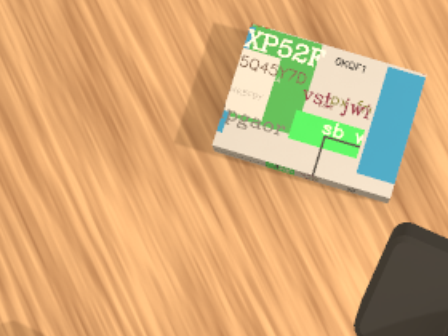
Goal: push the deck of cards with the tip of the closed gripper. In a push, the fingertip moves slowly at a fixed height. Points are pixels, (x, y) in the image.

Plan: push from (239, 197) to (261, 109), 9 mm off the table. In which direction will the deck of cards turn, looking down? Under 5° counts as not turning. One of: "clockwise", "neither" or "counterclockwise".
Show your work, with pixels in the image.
In the image, it goes mostly up.
The center of mass is at (319, 113).
The push's line passes left of the center of mass.
Pushing up, left of the center of mass, turns it clockwise.
Answer: clockwise
